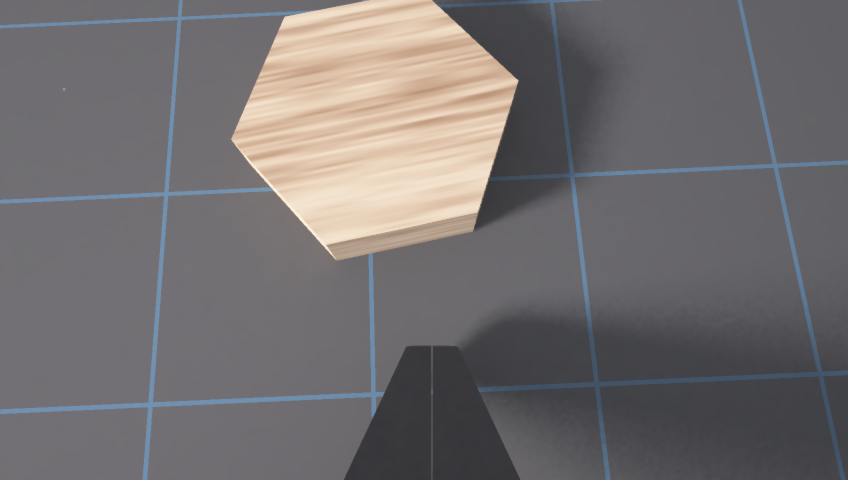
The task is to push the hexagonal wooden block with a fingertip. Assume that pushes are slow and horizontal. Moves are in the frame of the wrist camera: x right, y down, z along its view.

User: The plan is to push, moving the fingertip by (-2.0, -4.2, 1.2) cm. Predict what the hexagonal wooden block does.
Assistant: It slides, and turns clockwise by about 20° (seen from above).
